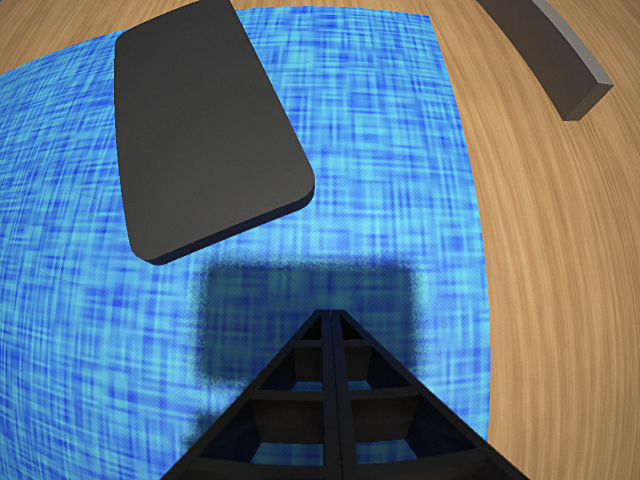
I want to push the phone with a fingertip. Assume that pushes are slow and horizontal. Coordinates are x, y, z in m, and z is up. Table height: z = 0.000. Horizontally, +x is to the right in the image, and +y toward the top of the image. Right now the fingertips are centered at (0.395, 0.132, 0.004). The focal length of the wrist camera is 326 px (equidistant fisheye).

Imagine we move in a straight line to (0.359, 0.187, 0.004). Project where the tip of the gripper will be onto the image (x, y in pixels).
(225, 154)

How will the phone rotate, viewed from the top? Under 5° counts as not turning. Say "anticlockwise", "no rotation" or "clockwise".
no rotation
